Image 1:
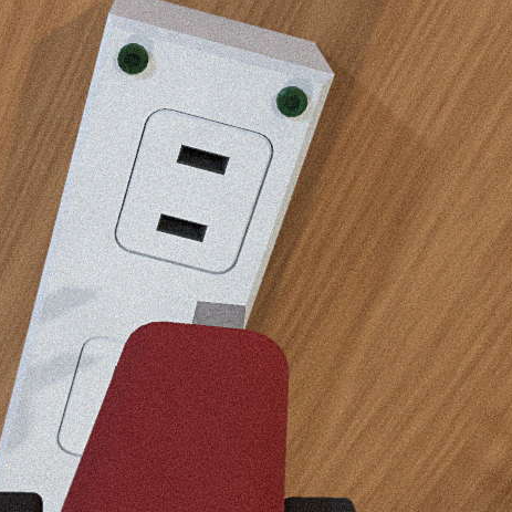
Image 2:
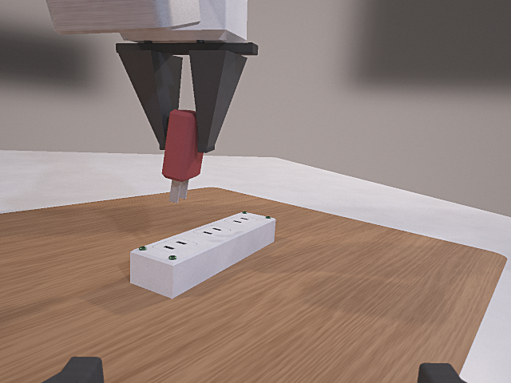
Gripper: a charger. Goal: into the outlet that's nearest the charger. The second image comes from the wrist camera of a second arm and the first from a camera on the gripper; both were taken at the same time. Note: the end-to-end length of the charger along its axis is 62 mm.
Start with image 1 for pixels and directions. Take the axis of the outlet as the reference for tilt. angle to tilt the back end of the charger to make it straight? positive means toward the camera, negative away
-2°
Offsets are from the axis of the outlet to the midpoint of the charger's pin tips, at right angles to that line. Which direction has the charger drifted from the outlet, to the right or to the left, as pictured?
It has drifted to the right.
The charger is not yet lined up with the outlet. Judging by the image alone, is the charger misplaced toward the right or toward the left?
Toward the right
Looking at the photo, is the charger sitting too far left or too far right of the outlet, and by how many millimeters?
Too far right, 3.1 mm
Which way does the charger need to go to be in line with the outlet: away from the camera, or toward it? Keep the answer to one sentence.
It needs to go toward the camera.
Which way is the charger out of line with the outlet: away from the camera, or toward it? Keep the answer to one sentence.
It is out of line away from the camera.
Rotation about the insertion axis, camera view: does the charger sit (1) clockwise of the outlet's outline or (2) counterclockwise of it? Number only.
2
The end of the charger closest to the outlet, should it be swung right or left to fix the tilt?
It should be swung left.
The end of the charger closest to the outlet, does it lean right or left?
It leans right.
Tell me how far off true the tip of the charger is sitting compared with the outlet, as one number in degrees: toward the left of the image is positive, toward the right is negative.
-8°
